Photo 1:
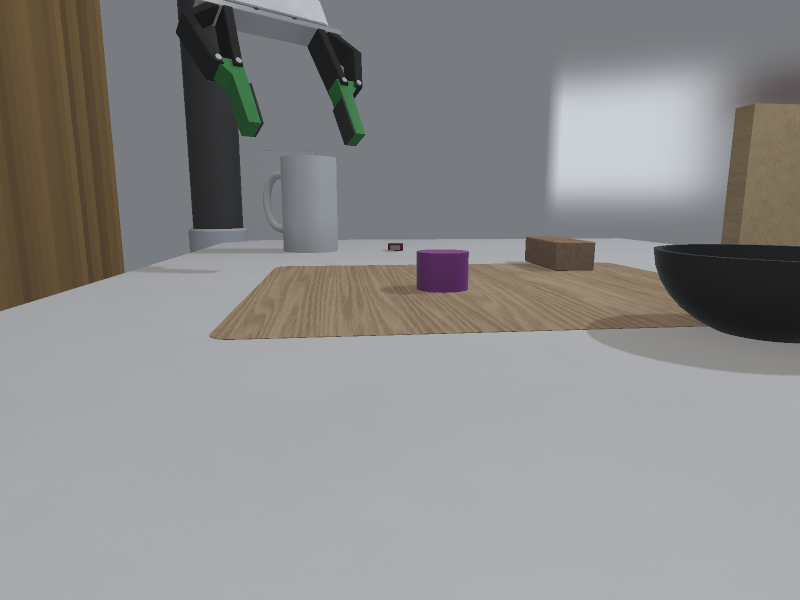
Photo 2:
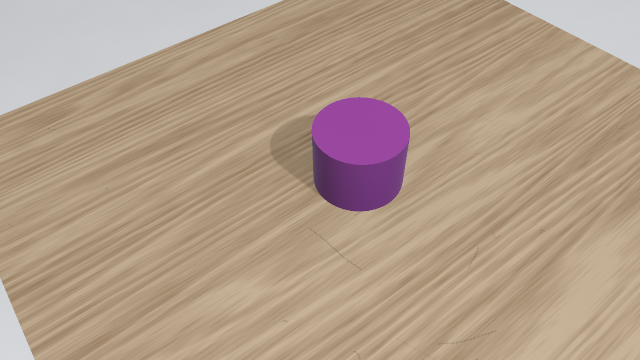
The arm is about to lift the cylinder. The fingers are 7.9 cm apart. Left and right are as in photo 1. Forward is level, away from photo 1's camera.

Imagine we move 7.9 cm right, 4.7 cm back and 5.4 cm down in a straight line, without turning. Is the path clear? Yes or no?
Yes
